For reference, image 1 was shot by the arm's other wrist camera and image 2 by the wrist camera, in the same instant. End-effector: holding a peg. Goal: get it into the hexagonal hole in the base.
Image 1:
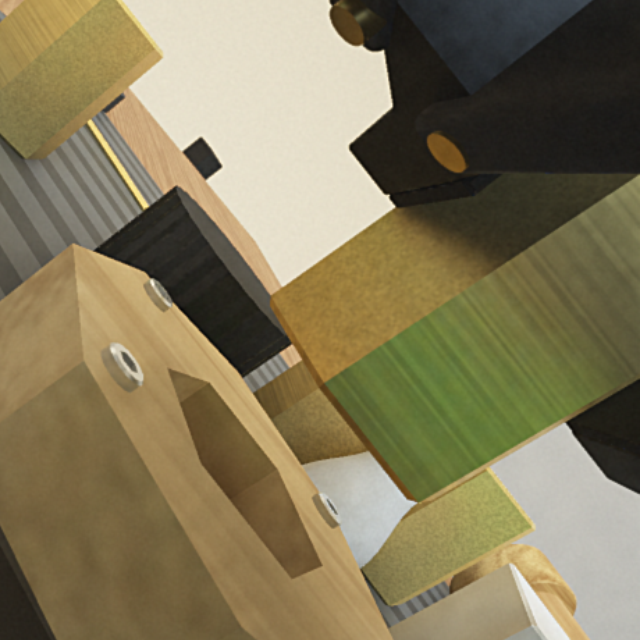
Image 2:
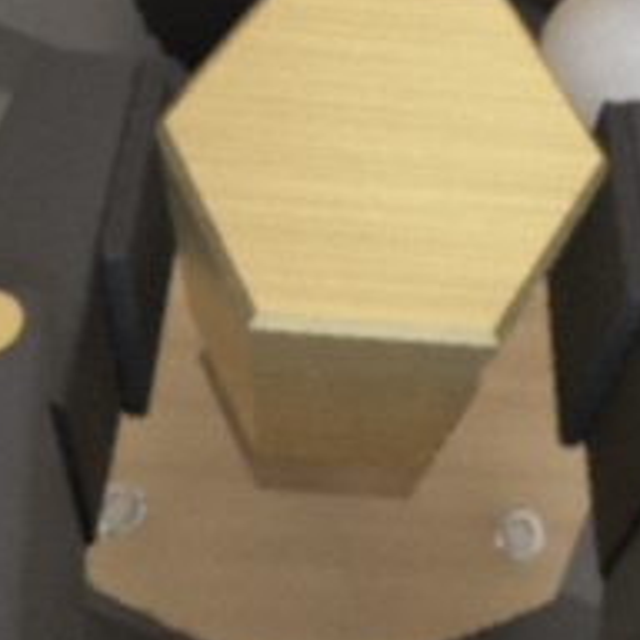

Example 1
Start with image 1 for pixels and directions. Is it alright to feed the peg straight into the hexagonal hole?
Yes. It's lined up and straight, so push it straight in.
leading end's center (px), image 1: [345, 401]
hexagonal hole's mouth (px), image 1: [244, 466]
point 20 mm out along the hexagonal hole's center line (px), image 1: [364, 389]
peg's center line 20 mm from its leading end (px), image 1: [476, 317]
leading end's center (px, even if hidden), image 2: [350, 324]
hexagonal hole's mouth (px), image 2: [341, 367]
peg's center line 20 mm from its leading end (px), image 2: [362, 258]
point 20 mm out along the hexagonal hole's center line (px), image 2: [352, 315]
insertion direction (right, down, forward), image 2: [-0.09, 0.42, 0.90]
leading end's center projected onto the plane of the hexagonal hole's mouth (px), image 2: [341, 367]
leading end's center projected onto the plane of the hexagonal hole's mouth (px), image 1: [244, 466]

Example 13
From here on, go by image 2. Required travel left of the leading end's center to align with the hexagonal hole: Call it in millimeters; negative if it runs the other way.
0

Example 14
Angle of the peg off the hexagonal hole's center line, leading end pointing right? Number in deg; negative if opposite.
0.0

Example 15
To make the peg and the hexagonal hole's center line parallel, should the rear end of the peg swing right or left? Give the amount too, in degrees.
0.0 deg
